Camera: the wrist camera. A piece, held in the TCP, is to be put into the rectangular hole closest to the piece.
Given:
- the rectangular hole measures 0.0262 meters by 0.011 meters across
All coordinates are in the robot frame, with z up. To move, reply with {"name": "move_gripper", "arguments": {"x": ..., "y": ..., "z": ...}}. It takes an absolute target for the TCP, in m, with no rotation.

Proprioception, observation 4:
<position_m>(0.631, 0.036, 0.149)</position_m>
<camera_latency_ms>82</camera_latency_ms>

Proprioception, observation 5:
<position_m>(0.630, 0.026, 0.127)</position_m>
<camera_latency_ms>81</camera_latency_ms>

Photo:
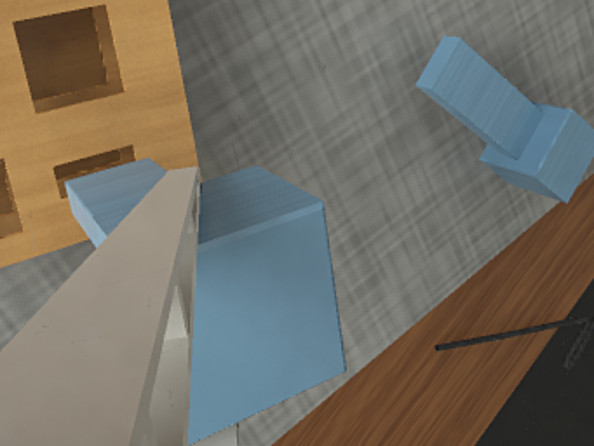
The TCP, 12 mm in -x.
{"name": "move_gripper", "arguments": {"x": 0.618, "y": 0.026, "z": 0.127}}
